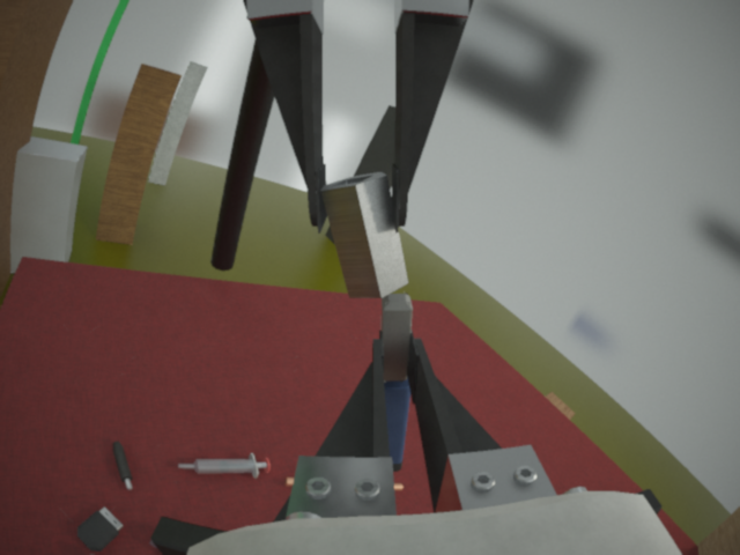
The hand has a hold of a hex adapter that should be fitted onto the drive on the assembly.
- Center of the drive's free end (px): (397, 297)
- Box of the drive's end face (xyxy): [384, 291, 410, 303]
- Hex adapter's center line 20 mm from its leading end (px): (362, 224)
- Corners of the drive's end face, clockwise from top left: (384, 291), (407, 291), (410, 303), (385, 303)
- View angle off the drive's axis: 61.7 degrees
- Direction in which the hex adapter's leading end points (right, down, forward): [0.21, 0.89, 0.41]
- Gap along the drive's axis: 4.2 mm
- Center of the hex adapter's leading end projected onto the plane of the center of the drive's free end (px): (376, 295)
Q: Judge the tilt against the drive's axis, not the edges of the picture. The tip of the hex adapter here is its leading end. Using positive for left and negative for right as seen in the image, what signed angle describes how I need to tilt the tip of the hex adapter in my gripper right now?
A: 12.4°
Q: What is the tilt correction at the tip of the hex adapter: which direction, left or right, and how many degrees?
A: Left, 12.4°
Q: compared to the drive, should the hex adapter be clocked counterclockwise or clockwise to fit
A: counterclockwise
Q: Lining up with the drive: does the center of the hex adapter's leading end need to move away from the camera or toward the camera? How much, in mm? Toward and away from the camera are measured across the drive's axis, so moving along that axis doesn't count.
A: Toward, 0.6 mm
